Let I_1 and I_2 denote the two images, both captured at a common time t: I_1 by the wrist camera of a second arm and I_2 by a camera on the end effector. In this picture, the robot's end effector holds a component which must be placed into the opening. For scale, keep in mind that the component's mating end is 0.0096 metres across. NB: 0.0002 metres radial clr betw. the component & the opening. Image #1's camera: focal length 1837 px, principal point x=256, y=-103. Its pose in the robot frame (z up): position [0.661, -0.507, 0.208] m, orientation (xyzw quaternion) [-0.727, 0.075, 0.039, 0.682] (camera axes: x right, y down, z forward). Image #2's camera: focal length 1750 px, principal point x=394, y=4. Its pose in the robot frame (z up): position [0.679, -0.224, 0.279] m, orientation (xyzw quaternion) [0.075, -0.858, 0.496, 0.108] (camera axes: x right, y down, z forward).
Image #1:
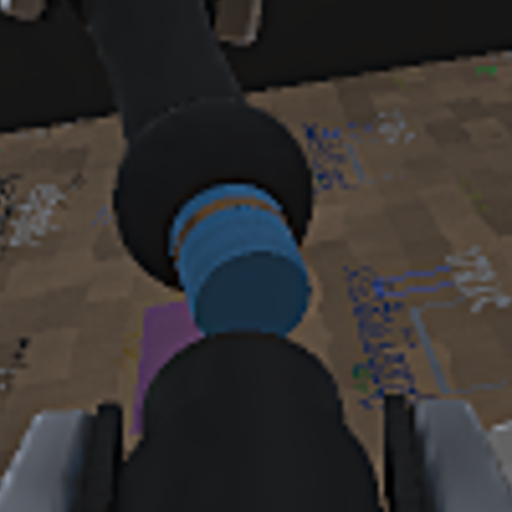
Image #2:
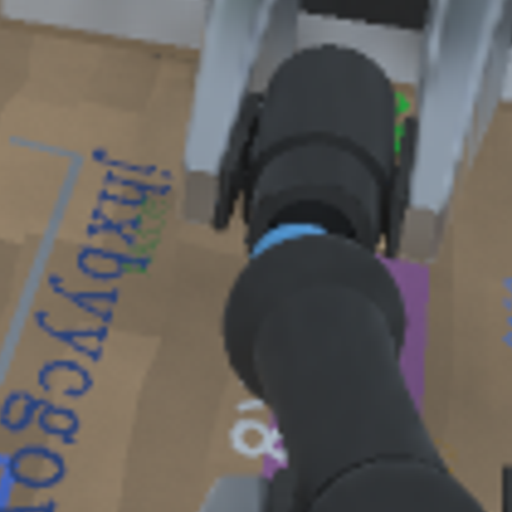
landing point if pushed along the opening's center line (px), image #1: x=259, y=384
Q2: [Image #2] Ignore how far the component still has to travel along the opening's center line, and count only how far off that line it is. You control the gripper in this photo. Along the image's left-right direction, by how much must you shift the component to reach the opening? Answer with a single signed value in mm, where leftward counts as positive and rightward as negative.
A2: -1.3 mm
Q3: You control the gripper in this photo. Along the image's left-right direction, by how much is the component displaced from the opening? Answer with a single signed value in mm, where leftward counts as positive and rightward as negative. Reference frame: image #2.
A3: +1.3 mm
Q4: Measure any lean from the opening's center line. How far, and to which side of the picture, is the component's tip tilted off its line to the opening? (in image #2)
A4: 9.9° to the left
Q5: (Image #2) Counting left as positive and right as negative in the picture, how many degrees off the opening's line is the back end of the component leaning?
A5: -9.9°
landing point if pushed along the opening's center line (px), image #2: x=302, y=218
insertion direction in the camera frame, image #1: [0.04, 0.28, -0.96]
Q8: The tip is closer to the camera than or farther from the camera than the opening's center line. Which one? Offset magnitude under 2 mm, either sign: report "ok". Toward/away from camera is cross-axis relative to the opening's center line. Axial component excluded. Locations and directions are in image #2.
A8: closer
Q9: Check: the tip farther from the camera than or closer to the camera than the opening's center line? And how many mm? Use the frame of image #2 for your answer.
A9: 2.6 mm closer
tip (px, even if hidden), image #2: x=295, y=266
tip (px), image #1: x=252, y=301
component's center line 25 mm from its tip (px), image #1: x=193, y=143
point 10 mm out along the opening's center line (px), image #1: x=238, y=346
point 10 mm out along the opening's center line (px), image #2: x=305, y=282
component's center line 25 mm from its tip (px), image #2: x=328, y=365
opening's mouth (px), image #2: x=311, y=242
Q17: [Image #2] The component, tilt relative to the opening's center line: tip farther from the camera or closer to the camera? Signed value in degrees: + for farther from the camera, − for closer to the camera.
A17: 6.4
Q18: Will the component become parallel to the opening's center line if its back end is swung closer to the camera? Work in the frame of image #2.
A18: no
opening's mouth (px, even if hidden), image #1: x=242, y=417
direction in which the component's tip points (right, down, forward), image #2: [-0.17, -0.21, 0.96]
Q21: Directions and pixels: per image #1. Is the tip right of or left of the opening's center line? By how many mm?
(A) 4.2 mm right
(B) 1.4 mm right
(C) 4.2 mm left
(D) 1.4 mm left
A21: B
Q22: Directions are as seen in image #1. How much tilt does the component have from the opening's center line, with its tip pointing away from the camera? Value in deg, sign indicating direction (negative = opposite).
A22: 6.7
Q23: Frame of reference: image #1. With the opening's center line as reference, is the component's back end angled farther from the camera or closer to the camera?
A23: closer
